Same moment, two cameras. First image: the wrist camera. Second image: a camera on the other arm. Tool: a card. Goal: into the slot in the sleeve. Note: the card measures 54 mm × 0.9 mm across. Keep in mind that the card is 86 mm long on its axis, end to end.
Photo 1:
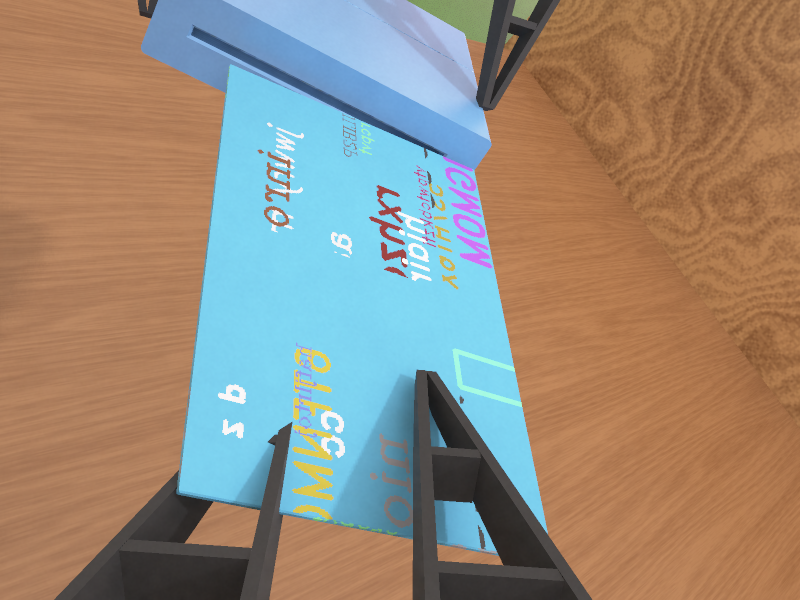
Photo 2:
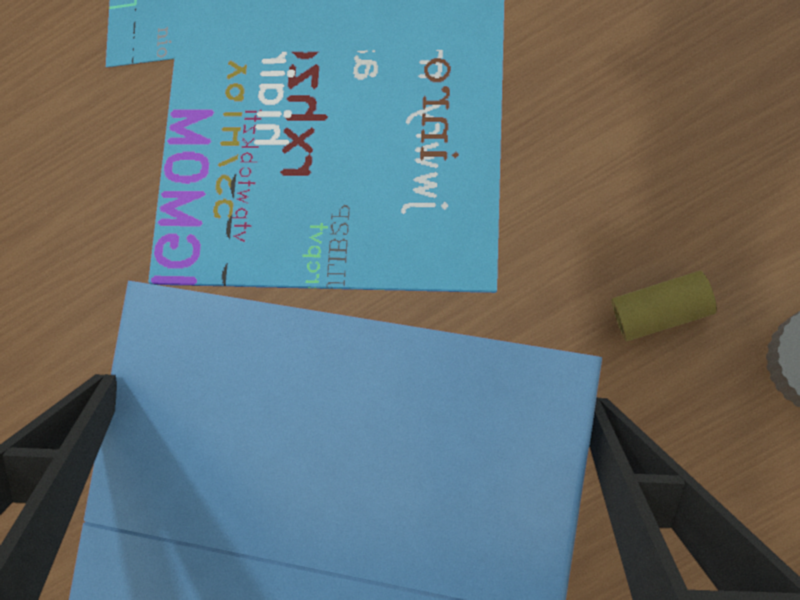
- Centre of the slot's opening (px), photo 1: (324, 98)
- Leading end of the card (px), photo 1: (359, 121)
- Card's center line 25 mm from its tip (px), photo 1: (365, 207)
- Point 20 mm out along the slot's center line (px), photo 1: (318, 146)
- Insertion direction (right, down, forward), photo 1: [-0.02, -0.62, 0.78]
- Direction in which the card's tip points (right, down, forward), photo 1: [-0.07, -0.75, 0.66]
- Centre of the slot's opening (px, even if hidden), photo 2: (364, 320)
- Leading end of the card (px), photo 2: (318, 288)
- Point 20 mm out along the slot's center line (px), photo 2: (385, 191)
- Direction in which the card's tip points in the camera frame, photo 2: [-0.05, 0.98, -0.21]
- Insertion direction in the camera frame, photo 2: [-0.16, 0.98, -0.06]
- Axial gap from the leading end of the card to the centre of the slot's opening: 0.37 cm
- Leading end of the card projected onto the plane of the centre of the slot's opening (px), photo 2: (314, 312)
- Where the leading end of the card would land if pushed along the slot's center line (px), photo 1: (360, 113)
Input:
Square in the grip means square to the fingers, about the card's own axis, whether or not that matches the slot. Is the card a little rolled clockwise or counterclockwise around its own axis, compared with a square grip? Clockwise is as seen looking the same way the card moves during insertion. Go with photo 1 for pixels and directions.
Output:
Clockwise
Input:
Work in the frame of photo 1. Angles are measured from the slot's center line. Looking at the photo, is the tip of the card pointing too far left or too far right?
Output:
It's pointing too far left.
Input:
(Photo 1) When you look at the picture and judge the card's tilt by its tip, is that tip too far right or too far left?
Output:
The tip is too far left.
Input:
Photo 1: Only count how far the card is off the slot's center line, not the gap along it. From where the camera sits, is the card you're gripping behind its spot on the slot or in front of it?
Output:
Behind
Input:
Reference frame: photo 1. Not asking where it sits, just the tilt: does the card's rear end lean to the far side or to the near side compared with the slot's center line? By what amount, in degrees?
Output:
10° to the far side
